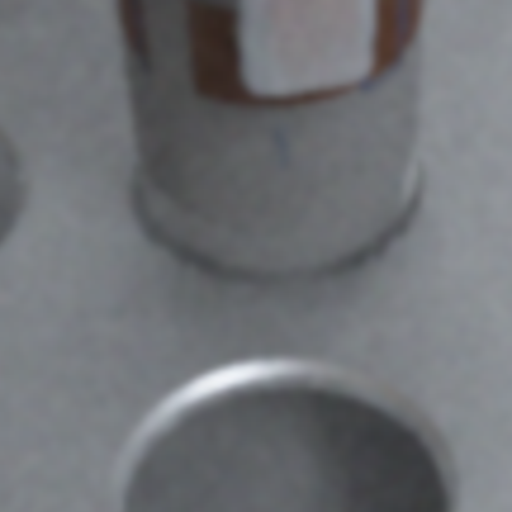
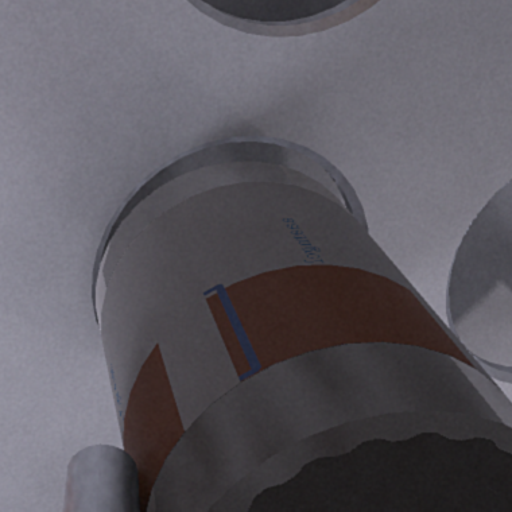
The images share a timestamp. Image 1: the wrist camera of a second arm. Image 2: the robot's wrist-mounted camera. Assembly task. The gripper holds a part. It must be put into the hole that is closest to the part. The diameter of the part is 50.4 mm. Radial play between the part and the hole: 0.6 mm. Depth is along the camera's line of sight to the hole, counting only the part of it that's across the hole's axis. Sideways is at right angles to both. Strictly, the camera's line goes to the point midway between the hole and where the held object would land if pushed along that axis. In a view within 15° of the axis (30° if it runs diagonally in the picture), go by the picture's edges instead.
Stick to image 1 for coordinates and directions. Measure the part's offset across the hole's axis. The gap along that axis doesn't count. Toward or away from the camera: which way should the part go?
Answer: Away from the camera
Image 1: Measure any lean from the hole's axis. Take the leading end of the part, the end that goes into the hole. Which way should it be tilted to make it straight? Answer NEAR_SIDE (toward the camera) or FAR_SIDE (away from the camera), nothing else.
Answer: NEAR_SIDE
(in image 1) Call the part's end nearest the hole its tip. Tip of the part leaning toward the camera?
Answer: No
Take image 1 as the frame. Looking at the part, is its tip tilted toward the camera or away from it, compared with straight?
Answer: away
